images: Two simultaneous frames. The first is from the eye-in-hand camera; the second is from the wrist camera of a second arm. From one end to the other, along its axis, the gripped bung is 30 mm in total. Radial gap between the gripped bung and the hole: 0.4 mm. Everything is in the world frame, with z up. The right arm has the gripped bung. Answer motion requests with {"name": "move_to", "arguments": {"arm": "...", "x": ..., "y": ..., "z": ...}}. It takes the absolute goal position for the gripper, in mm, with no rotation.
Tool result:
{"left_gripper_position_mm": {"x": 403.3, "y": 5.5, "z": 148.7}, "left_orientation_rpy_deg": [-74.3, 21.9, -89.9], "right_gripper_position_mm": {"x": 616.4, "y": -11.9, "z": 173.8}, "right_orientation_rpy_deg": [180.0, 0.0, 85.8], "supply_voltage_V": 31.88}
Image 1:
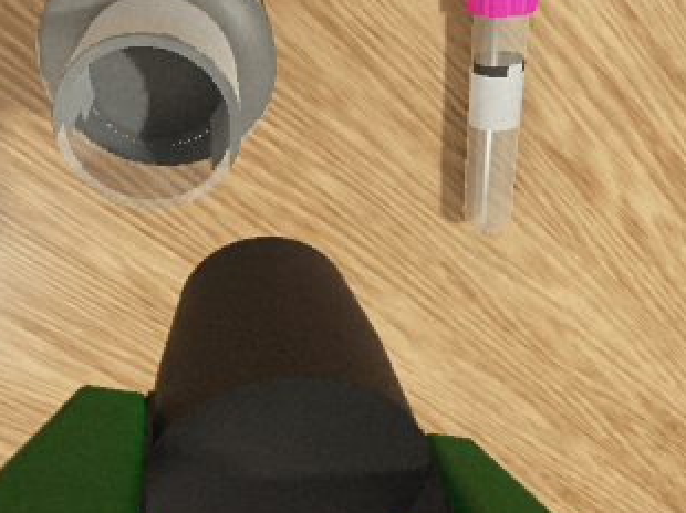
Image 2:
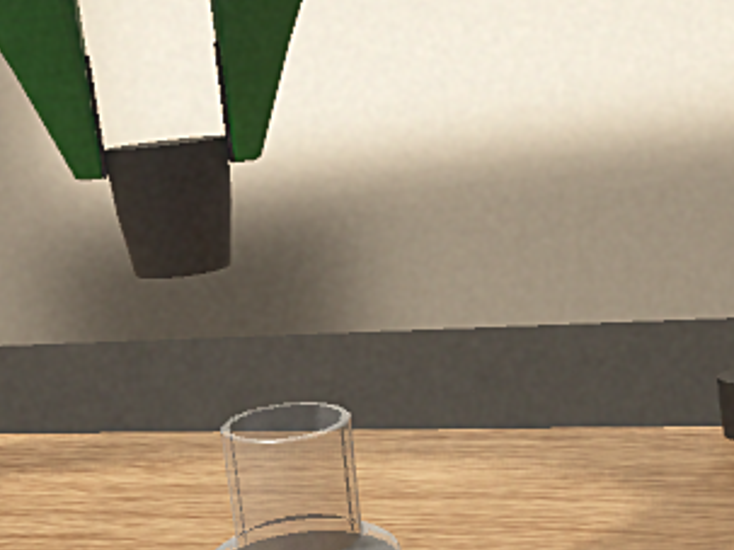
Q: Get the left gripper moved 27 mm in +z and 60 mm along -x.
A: {"name": "move_to", "arguments": {"arm": "left", "x": 343.3, "y": 5.5, "z": 175.7}}
